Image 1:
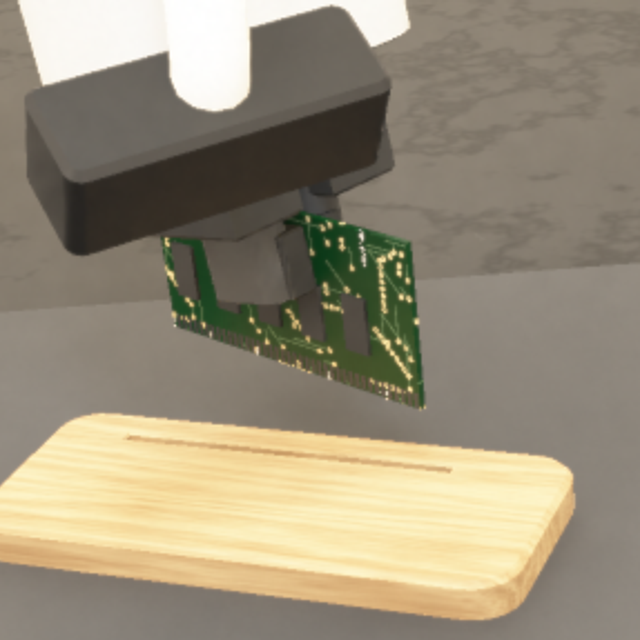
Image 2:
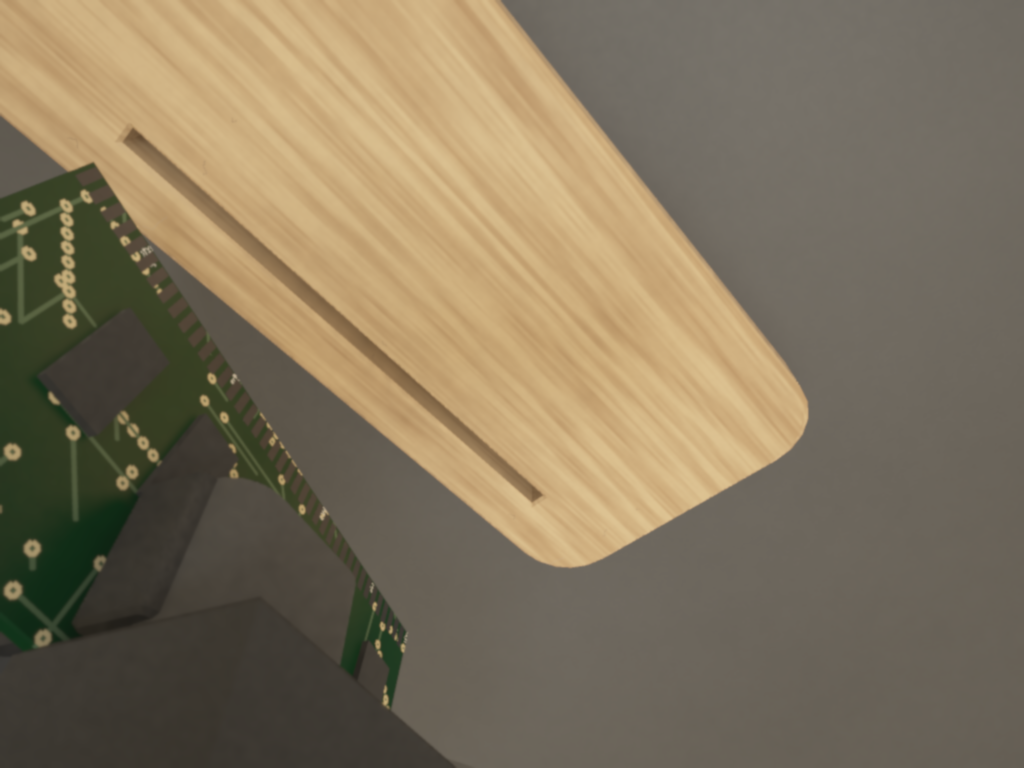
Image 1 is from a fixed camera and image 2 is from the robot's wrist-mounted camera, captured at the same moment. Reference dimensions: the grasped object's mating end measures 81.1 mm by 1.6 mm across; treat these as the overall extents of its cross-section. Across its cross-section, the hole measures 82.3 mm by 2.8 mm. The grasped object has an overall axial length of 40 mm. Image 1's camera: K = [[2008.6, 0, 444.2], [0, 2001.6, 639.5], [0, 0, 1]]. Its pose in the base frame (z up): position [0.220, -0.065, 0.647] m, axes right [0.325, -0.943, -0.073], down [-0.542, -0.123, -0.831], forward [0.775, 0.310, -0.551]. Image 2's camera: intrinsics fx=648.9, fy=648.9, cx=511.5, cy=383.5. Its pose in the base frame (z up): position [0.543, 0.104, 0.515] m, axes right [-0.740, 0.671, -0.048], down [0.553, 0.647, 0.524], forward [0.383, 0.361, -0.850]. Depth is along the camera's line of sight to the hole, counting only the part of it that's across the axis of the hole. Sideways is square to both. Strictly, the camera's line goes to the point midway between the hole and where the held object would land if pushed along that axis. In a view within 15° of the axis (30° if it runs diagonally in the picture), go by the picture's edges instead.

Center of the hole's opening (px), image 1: (284, 451)
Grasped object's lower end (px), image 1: (294, 365)
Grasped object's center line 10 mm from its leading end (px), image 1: (289, 326)
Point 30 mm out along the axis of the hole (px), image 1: (269, 334)
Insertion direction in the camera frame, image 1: [0.07, 0.83, 0.55]
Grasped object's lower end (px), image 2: (280, 449)
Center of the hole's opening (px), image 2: (362, 345)
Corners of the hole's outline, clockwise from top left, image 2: (135, 132), (540, 494), (528, 502), (124, 147)
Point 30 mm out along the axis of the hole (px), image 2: (298, 469)
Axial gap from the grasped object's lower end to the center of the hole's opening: 17.2 mm
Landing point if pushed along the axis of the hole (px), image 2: (318, 384)
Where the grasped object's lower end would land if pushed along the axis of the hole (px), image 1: (302, 430)
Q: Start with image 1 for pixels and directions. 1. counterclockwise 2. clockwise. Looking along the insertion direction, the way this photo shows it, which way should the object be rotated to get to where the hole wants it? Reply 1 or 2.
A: 1
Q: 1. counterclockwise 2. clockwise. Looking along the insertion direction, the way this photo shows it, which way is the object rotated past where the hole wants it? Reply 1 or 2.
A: 2
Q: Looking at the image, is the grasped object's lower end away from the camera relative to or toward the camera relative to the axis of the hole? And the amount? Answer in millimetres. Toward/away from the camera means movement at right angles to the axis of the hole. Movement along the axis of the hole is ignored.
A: Away, 9.7 mm
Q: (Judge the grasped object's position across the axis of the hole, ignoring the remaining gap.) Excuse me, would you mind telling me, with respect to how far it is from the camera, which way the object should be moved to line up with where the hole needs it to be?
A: Nearer the camera
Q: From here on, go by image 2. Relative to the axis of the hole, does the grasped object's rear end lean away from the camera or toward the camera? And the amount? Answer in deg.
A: 0 degrees
